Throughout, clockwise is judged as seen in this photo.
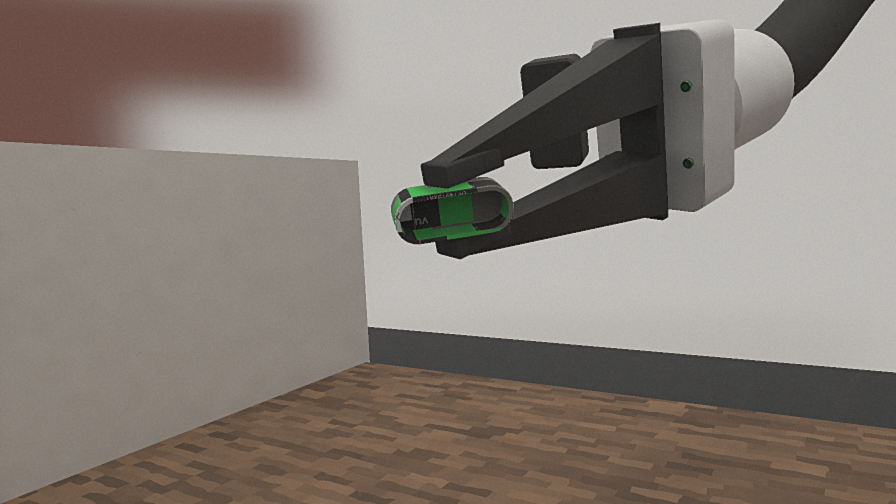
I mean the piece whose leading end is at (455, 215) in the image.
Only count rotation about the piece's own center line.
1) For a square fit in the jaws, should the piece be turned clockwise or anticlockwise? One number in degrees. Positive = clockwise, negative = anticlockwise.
-4.0
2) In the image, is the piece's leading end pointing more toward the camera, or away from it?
Toward
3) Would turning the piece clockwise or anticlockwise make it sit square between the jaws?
Anticlockwise
